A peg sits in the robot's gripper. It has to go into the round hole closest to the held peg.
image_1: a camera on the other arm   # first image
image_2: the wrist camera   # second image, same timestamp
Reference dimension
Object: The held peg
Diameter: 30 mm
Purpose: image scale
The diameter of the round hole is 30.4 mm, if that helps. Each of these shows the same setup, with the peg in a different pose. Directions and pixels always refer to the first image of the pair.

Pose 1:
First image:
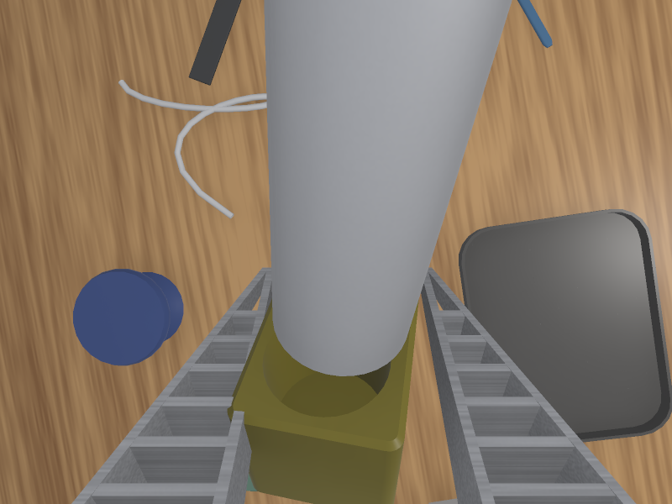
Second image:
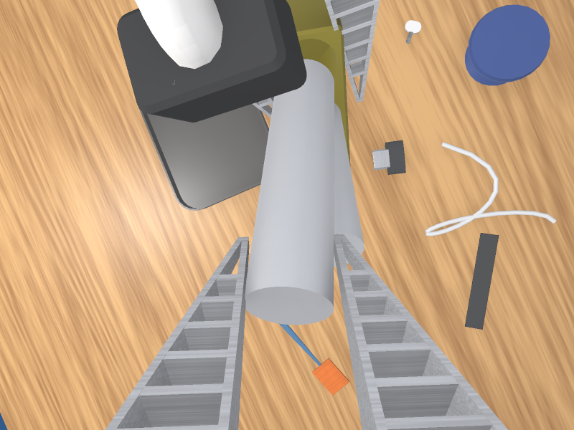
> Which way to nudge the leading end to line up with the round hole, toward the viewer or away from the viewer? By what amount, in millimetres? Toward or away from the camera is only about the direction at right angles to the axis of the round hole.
2 mm toward
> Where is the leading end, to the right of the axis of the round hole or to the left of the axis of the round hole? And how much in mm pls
4 mm right
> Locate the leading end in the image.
(341, 315)
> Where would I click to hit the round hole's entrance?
(326, 357)
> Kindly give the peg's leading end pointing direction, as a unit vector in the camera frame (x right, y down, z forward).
[-0.08, 0.72, 0.69]
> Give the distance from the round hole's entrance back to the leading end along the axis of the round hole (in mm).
13

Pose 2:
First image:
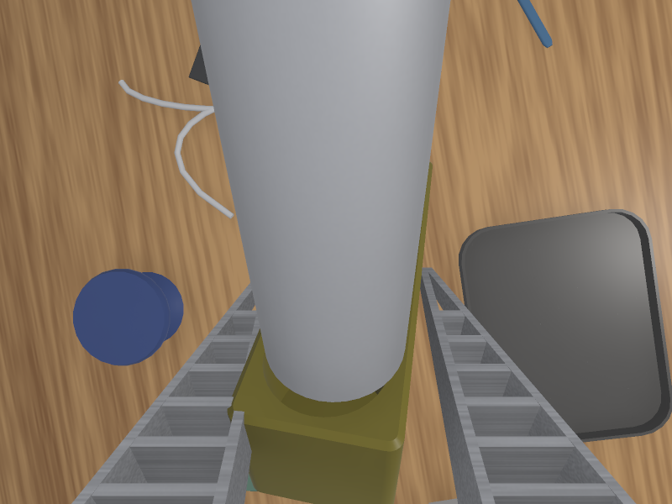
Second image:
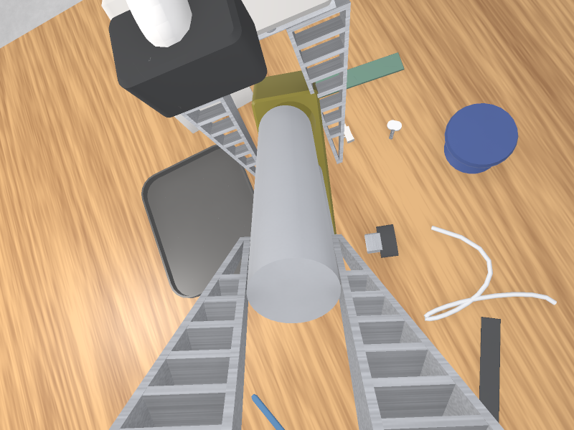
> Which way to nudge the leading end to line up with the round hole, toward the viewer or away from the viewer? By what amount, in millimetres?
4 mm away
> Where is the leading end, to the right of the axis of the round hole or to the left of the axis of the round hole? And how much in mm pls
2 mm right
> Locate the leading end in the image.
(335, 338)
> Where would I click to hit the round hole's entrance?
(326, 357)
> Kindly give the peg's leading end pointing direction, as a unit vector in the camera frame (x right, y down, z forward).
[0.02, 0.74, 0.67]
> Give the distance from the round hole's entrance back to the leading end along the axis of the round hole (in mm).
12

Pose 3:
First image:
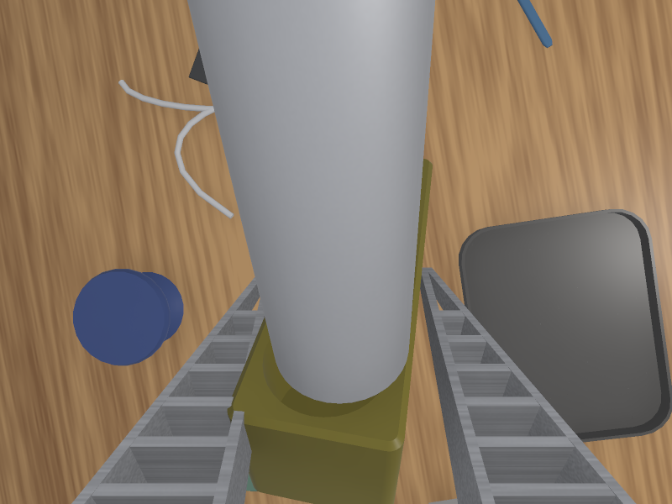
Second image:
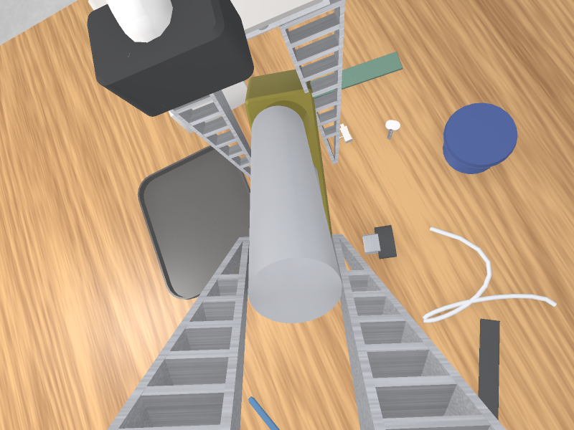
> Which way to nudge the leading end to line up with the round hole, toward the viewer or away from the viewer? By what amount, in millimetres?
2 mm away
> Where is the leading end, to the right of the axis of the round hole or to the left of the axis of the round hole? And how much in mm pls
3 mm right
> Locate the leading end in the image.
(341, 342)
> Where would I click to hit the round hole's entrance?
(326, 357)
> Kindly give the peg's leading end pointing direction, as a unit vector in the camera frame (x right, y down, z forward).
[0.05, 0.75, 0.66]
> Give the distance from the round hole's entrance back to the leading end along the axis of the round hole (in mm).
8

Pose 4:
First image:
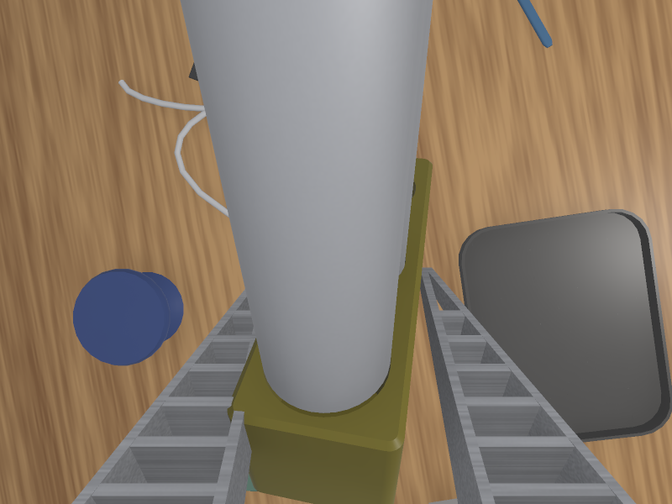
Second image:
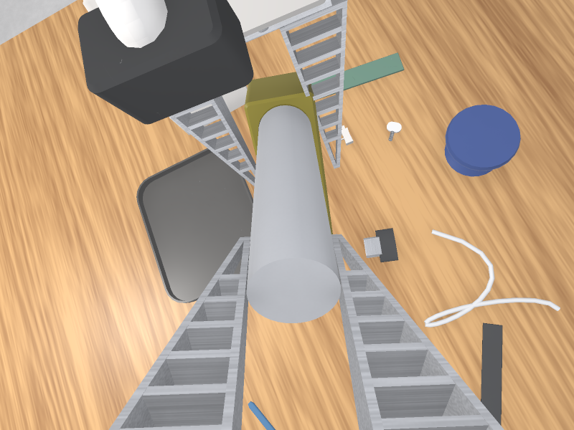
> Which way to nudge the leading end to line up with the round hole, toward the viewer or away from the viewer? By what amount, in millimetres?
0 mm
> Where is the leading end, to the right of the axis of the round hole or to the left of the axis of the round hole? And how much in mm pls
0 mm
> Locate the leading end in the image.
(326, 353)
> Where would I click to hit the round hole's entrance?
(326, 357)
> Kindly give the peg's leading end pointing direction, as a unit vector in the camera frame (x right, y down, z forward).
[0.02, 0.74, 0.67]
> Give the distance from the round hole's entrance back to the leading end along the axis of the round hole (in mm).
1

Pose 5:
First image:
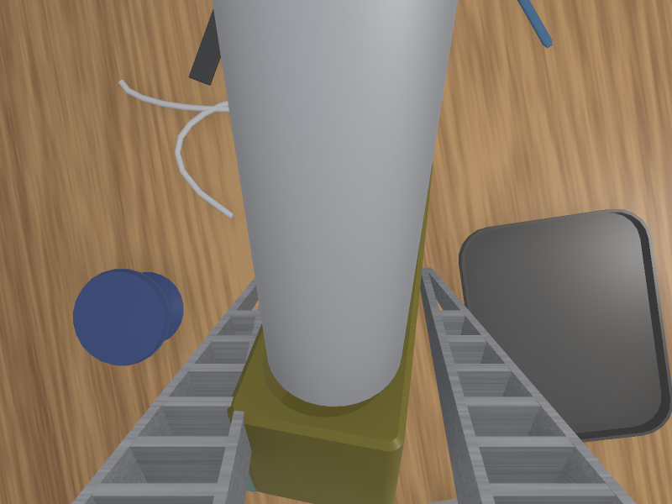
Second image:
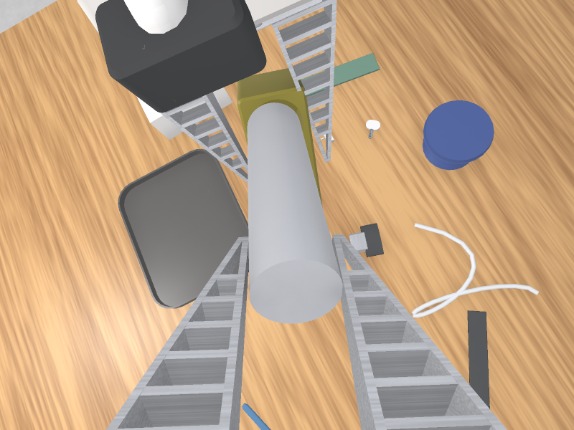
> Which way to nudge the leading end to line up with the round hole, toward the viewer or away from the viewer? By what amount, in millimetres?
2 mm away
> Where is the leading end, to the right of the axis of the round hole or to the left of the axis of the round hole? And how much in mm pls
2 mm right
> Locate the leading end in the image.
(334, 345)
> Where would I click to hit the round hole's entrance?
(326, 357)
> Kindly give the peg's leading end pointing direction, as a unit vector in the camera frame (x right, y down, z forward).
[-0.01, 0.76, 0.65]
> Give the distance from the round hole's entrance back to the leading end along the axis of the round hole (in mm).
8

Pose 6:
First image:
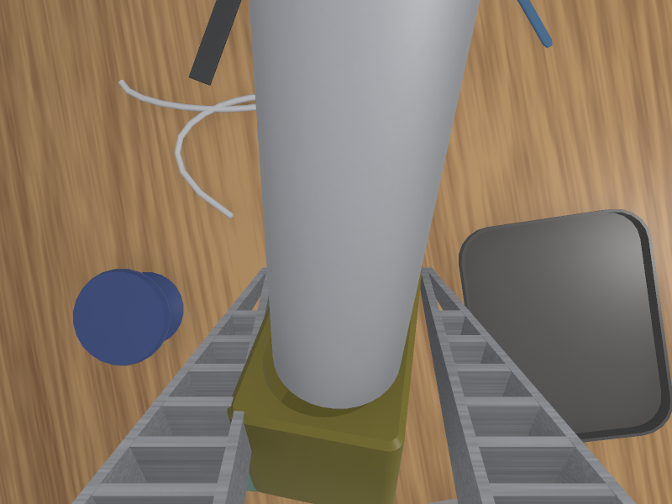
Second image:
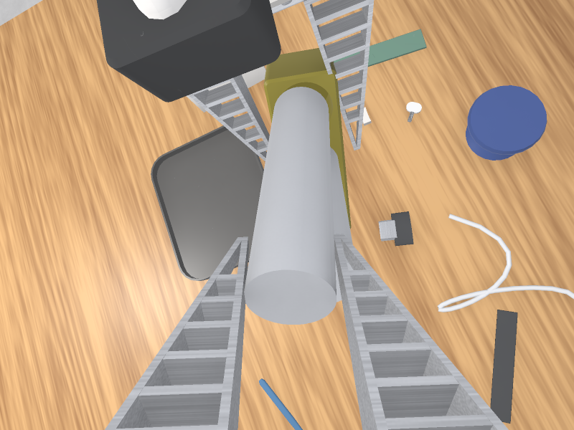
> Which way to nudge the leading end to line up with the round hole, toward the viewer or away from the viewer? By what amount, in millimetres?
0 mm
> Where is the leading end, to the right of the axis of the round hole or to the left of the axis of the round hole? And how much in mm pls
3 mm right
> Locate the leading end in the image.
(337, 351)
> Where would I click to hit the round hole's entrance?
(326, 357)
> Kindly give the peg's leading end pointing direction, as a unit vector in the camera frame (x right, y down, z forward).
[-0.05, 0.77, 0.64]
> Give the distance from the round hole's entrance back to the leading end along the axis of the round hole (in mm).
2
